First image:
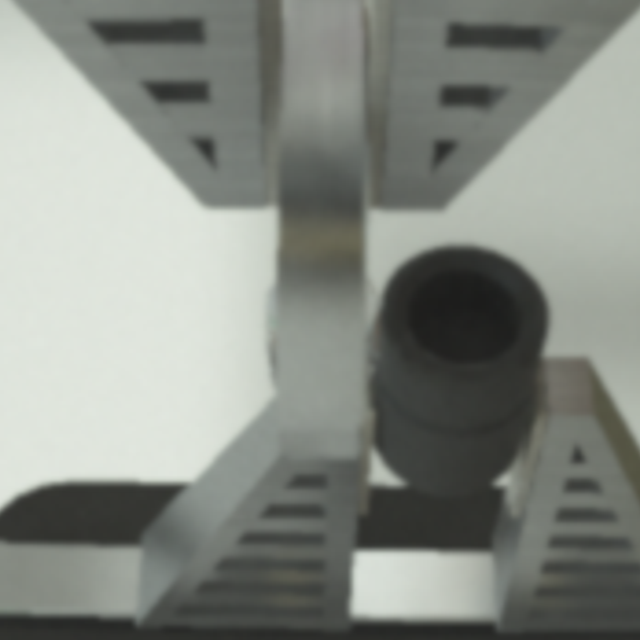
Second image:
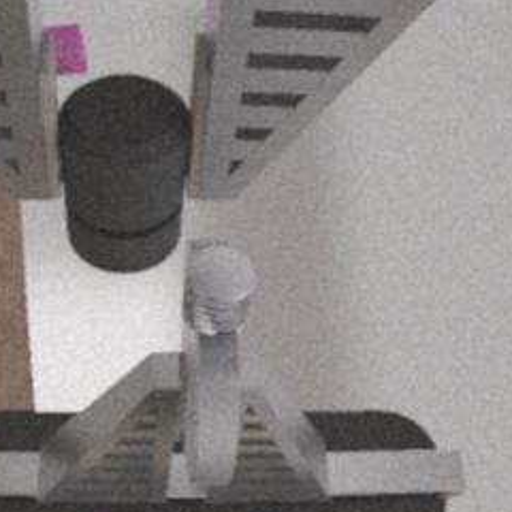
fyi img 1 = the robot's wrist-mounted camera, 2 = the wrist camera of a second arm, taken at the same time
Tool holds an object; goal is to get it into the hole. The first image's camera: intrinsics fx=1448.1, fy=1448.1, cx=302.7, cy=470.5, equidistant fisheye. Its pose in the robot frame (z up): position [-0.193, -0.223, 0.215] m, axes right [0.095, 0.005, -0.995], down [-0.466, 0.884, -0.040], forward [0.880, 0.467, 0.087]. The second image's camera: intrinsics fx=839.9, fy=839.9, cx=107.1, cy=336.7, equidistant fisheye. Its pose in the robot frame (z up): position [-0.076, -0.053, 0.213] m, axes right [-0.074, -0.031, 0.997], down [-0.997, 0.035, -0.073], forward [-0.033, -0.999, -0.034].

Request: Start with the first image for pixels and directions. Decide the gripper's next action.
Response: Move the object 12.9 mm right and 8.4 mm away from the camera. Then guide it straight in.
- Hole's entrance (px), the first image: [465, 309]
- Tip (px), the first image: [321, 368]
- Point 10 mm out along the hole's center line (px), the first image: [475, 243]
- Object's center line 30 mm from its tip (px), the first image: [324, 150]
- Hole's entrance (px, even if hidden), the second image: [123, 229]
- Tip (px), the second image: [221, 272]
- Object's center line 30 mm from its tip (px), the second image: [203, 375]
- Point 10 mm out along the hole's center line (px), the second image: [123, 269]
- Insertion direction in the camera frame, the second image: [-0.01, -0.51, -0.86]
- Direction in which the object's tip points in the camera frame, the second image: [-0.02, -0.52, -0.86]
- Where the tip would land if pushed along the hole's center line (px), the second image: [221, 271]
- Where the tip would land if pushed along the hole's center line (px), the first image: [321, 369]
